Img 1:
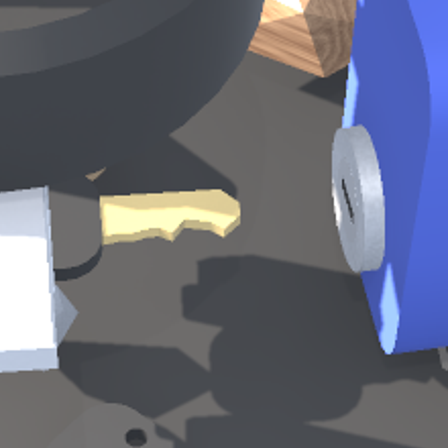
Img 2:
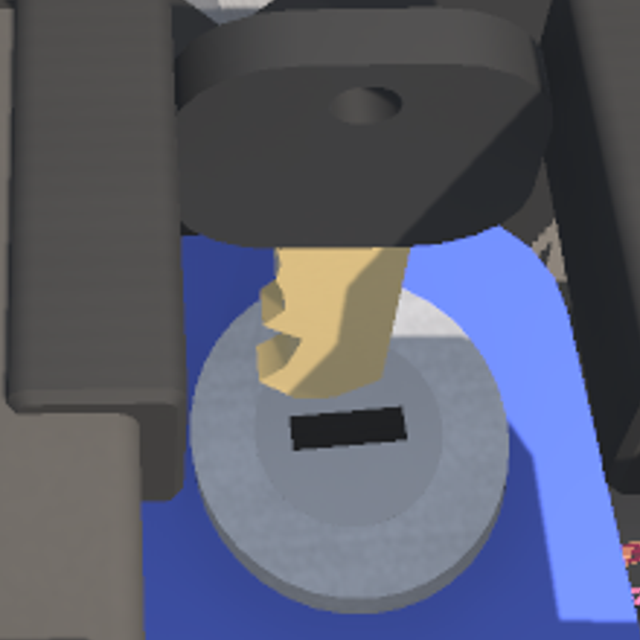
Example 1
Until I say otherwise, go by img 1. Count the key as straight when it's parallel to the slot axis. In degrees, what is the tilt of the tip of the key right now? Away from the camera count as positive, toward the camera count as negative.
-4°
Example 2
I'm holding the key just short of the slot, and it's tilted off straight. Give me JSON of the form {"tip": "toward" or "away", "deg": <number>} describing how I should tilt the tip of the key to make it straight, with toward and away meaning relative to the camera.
{"tip": "away", "deg": 4}
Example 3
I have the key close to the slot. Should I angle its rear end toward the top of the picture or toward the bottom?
Bottom
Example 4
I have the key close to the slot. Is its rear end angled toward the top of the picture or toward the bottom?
Top
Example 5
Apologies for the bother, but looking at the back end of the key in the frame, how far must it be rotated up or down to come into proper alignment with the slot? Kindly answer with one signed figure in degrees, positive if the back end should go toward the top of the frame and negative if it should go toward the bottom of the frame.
-4°
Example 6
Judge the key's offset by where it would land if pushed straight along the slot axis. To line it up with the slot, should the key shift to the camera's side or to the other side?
the other side
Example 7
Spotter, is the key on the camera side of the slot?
Yes
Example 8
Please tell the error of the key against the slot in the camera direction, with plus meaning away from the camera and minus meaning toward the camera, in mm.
-4.8 mm
